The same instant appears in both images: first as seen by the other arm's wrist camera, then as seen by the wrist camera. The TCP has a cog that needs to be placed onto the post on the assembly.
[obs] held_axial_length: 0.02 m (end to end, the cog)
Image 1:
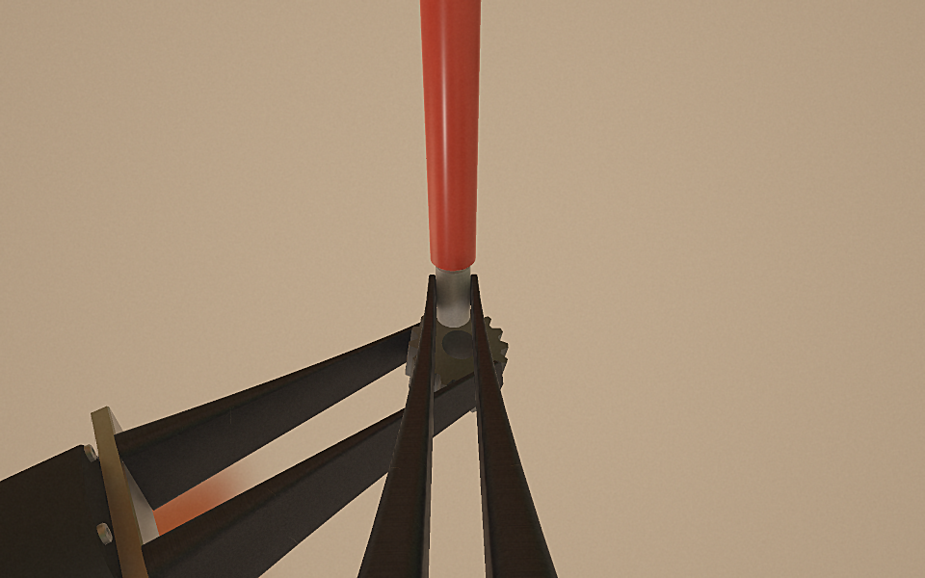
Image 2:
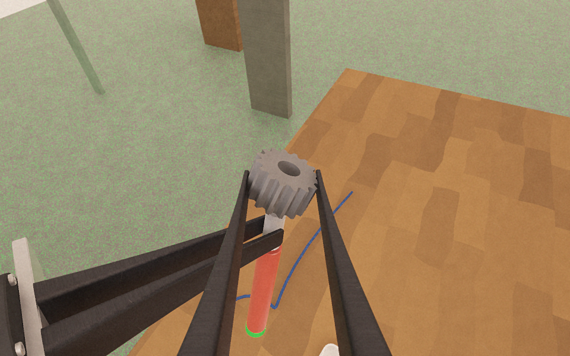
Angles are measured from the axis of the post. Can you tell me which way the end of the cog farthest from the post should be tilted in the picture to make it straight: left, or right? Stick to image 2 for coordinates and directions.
Left
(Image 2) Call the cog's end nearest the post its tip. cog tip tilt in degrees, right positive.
-14
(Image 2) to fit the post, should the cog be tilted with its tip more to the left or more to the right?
right
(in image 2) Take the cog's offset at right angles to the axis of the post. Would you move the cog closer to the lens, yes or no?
Yes
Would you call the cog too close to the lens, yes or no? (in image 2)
No
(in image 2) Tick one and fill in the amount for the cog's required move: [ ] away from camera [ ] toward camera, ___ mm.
Toward camera, 1.2 mm
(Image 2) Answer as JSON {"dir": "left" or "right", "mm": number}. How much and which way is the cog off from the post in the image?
{"dir": "left", "mm": 1.9}
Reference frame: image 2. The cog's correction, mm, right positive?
1.9 mm
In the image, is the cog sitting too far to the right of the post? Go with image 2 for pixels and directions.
No
